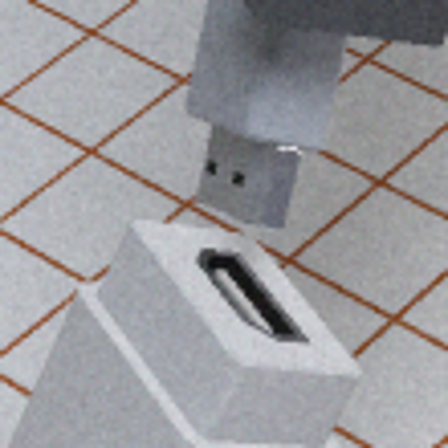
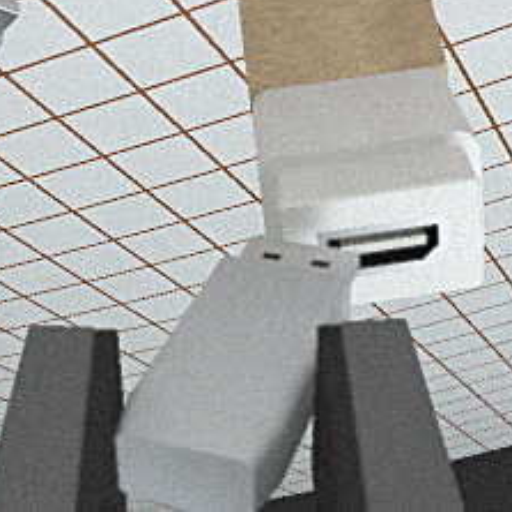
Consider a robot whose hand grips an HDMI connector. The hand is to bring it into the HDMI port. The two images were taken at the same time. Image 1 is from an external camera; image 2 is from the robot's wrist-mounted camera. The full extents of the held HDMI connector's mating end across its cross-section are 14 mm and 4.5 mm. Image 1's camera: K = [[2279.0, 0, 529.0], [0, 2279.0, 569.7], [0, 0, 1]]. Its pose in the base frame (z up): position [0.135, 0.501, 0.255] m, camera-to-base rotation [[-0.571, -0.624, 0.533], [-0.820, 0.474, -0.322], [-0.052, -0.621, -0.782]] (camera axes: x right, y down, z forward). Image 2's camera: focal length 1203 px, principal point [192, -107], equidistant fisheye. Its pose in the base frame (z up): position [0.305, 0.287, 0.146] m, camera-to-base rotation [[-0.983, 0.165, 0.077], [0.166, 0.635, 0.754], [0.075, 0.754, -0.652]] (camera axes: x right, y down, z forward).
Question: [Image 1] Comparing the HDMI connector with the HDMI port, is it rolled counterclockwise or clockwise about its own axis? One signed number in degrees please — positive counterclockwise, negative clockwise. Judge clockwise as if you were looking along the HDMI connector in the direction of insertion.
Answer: -6.6

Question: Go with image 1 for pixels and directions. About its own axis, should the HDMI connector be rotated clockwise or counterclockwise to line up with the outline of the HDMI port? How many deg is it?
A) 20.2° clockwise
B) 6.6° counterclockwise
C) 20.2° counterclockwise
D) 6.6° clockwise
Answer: B

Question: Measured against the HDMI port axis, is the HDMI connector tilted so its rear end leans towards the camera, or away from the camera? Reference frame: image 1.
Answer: Away

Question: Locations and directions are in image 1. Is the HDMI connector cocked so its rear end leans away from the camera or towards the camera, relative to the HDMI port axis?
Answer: Away

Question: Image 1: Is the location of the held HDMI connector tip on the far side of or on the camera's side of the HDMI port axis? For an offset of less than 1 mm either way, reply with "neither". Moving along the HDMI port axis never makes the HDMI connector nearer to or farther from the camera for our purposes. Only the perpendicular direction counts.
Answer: Far side

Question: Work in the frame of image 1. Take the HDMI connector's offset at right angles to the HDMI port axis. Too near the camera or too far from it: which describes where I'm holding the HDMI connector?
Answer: Too far from it.

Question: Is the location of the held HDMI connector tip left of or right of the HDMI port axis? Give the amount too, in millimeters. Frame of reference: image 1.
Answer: 5 mm left

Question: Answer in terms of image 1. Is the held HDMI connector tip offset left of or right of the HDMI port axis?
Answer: Left

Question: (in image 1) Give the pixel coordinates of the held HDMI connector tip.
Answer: [234, 214]

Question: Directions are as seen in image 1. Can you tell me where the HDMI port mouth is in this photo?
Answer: [246, 294]

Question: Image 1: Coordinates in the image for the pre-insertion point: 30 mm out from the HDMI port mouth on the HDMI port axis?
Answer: [366, 50]

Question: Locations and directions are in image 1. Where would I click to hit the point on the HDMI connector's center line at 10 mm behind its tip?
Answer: [254, 124]

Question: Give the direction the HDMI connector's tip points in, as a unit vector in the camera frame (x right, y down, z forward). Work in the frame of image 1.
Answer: [-0.25, 0.94, 0.23]

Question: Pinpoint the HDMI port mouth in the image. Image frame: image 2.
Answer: [384, 248]

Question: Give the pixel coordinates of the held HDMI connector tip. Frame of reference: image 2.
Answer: [305, 257]

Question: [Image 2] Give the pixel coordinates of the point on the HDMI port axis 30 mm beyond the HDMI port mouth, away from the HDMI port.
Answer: [420, 384]

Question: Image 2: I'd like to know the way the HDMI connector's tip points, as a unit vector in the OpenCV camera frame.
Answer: [0.35, -0.26, 0.90]

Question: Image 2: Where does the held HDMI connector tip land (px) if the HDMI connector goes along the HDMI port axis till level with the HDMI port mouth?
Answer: [303, 243]

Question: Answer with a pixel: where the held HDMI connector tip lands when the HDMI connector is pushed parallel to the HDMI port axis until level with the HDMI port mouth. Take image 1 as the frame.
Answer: [221, 241]
